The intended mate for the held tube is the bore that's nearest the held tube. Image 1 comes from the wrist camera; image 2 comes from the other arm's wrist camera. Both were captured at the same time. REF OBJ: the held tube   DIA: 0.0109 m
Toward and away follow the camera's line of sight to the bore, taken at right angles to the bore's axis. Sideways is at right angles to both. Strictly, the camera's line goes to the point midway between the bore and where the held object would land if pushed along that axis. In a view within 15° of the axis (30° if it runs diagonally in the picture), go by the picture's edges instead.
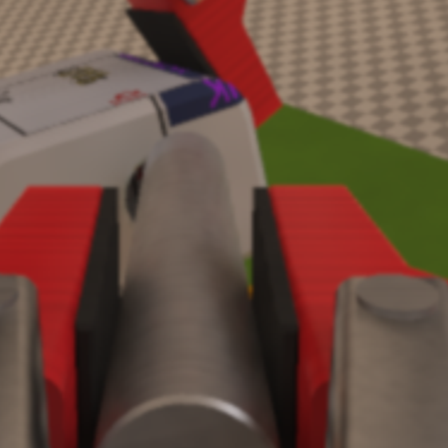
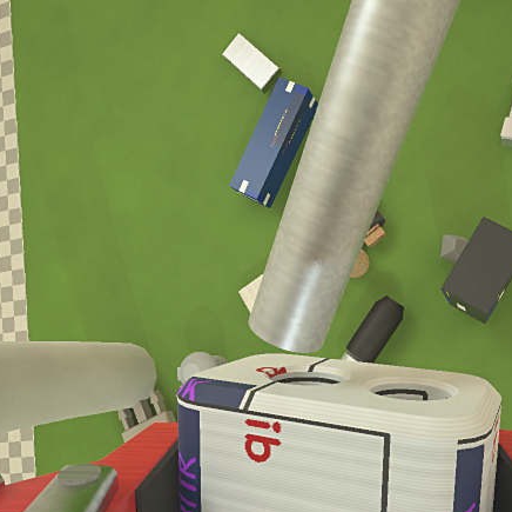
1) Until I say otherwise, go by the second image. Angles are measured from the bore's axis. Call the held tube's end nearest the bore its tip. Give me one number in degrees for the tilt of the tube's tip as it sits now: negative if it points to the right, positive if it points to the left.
+18°
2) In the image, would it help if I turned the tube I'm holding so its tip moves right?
Yes
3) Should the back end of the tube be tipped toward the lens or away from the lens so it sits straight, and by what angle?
Away from the lens, 17°
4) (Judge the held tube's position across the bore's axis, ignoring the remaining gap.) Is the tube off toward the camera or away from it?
toward
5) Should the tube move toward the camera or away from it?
away
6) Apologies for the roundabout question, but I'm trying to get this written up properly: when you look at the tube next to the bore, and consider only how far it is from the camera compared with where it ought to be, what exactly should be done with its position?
Move it farther from the camera
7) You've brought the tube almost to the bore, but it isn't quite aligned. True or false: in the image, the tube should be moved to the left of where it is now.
False
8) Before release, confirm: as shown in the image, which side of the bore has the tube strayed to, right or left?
Left
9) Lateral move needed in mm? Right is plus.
3.3 mm
